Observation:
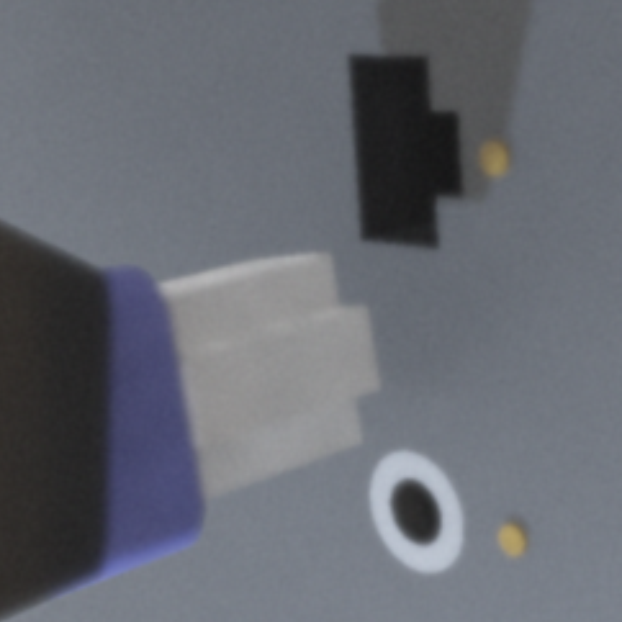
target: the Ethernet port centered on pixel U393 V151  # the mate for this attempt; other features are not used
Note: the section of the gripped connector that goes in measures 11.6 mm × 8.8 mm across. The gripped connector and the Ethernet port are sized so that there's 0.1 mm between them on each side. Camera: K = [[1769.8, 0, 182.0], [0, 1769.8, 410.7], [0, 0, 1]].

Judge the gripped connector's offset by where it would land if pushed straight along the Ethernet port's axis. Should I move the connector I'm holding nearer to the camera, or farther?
I should move it nearer.
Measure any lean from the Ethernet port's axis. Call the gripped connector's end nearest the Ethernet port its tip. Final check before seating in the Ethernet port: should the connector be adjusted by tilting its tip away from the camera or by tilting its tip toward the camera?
It should be adjusted by tilting its tip 3.3° toward the camera.
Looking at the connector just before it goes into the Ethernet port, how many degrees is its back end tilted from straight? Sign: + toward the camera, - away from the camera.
+3.3°
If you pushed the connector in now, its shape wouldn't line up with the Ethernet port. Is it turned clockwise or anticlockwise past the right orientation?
It's turned anticlockwise past it.
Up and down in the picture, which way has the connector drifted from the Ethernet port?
Down
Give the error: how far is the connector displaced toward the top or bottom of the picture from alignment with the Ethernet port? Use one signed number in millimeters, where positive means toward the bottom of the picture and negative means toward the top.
+10 mm
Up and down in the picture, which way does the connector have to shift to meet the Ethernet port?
Up
